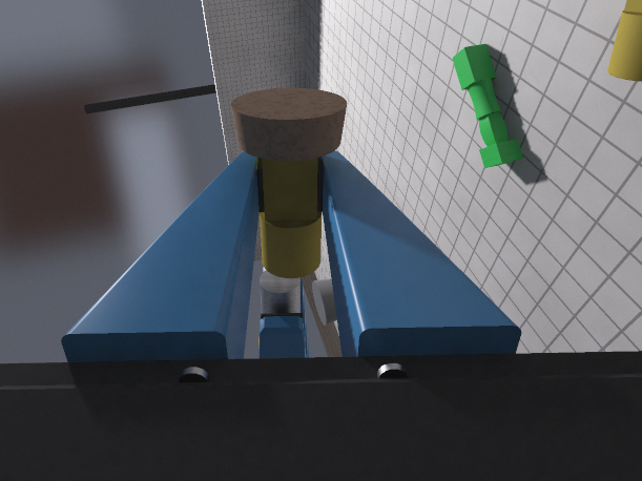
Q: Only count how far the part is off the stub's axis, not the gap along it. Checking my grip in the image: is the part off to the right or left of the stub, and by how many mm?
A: Right, 5.1 mm
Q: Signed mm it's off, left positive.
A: -5.1 mm
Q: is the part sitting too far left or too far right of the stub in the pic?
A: too far right
